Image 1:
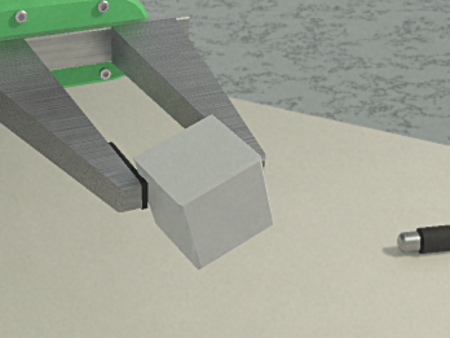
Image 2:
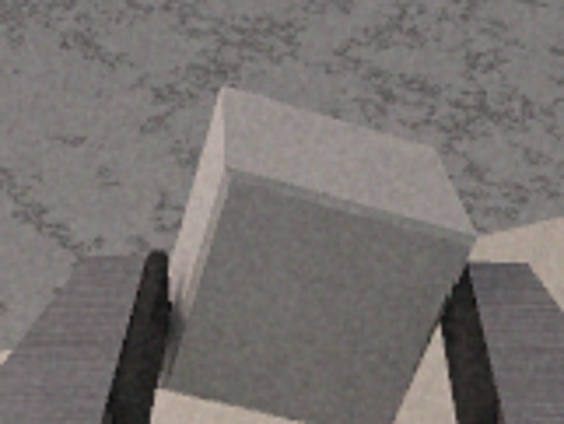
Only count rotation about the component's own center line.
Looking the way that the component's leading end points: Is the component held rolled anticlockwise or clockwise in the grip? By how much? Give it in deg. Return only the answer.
Clockwise, 18°
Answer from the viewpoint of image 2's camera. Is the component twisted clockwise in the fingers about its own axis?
Yes
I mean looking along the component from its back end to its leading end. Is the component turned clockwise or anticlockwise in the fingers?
Clockwise
